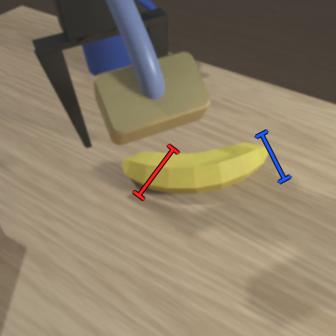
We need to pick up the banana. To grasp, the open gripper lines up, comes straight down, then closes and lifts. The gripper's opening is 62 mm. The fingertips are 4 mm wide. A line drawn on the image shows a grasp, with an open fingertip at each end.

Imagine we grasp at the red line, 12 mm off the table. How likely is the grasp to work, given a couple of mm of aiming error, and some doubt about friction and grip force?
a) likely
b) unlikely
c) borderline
a
